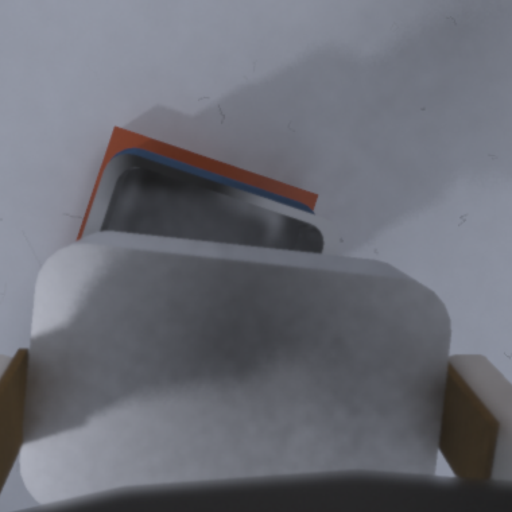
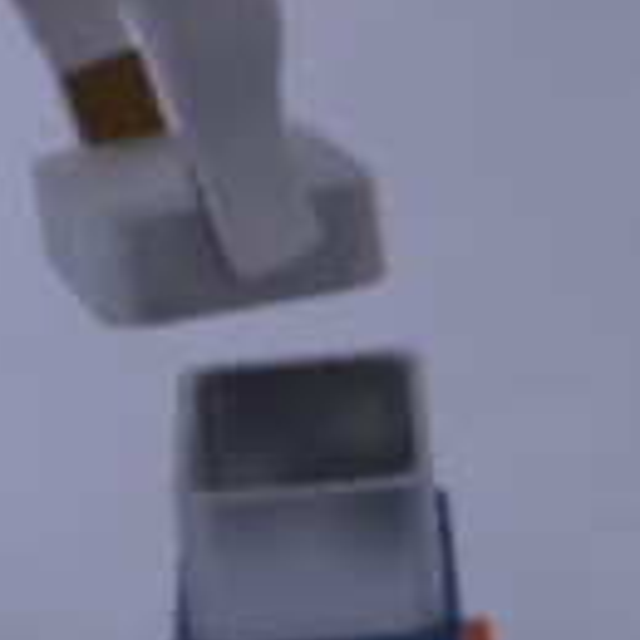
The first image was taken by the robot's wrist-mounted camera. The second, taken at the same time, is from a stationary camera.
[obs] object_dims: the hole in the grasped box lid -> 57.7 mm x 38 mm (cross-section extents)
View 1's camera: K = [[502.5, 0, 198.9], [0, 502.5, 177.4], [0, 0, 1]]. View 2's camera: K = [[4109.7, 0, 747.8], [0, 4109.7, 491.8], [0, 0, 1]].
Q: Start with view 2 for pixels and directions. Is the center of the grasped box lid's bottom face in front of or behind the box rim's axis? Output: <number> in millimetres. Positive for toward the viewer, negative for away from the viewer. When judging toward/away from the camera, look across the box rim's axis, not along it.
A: 5
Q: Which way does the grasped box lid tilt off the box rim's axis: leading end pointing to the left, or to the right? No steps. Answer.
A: Right
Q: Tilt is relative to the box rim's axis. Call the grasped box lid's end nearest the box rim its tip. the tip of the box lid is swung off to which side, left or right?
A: right
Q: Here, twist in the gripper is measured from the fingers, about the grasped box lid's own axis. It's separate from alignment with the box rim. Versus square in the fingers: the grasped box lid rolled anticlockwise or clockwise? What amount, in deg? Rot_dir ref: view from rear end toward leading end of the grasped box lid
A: Clockwise, 6°
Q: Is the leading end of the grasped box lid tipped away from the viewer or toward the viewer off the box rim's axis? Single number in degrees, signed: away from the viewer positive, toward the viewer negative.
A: -7
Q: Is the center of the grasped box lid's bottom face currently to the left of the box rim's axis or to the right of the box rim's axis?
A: Left
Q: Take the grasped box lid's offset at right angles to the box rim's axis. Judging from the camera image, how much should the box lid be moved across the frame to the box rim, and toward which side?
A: 11 mm toward the right
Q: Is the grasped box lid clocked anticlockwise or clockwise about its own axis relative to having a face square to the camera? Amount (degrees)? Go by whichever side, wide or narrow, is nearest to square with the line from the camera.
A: Anticlockwise, 10°
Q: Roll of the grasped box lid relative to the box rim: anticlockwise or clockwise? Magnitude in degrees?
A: Anticlockwise, 13°
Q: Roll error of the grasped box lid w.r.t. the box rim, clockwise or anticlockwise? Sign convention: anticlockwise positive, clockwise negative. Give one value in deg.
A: 13
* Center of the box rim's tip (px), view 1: [205, 263]
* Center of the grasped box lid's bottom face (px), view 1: [229, 359]
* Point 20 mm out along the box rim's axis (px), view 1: [213, 283]
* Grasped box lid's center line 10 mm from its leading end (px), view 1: [229, 384]
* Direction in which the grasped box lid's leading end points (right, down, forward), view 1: [0.06, -0.02, 1.00]
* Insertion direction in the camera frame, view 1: [-0.07, -0.02, 1.00]
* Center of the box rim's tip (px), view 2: [301, 421]
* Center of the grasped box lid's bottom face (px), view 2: [211, 268]
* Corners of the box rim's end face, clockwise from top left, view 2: [179, 365], [420, 344], [434, 483], [172, 506]
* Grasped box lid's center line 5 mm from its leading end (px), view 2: [206, 234]
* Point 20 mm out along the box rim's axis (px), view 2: [288, 294]
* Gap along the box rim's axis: 27 mm
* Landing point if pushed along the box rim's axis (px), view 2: [230, 442]
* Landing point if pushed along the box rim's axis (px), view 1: [214, 314]
